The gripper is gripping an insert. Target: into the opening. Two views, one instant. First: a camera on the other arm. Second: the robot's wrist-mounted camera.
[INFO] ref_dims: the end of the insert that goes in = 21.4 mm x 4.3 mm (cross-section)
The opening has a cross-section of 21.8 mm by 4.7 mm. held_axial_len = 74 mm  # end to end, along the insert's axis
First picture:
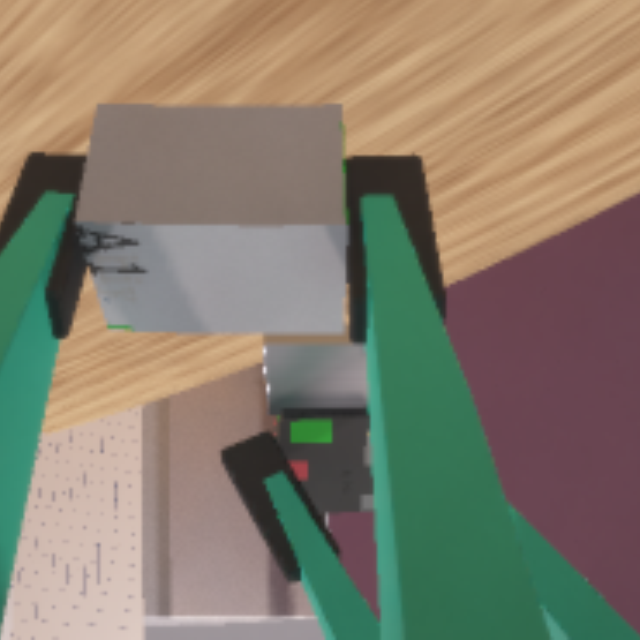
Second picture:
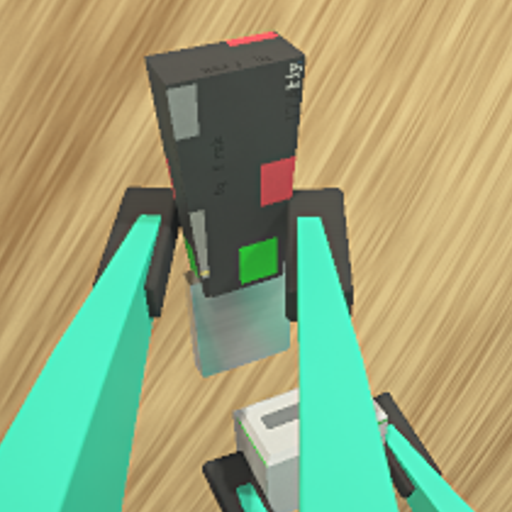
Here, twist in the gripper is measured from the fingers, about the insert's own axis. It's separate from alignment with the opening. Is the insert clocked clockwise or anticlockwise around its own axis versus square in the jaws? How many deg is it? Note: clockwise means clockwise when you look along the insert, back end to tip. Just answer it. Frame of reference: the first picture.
anticlockwise, 27°
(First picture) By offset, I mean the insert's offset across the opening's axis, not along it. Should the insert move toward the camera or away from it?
toward
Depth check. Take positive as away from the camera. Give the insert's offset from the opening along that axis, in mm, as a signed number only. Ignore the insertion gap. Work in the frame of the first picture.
+2.2
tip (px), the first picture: (327, 333)
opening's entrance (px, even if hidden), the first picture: (234, 274)
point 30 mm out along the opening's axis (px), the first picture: (245, 366)
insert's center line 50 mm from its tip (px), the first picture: (326, 448)
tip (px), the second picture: (243, 357)
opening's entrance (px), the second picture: (304, 408)
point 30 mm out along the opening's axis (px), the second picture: (304, 327)
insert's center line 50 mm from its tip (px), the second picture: (231, 176)
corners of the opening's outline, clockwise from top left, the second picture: (259, 416), (338, 386), (348, 398), (267, 430)
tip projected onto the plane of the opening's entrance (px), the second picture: (248, 419)
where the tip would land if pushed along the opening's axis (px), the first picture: (328, 257)
